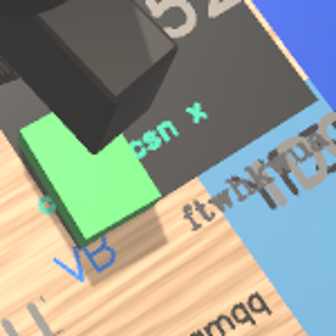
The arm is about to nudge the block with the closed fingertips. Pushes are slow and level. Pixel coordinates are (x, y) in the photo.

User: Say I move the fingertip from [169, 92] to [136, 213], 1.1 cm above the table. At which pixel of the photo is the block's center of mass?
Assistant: [87, 168]

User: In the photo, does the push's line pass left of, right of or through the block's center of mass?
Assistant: Right of it

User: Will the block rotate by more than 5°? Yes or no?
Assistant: Yes
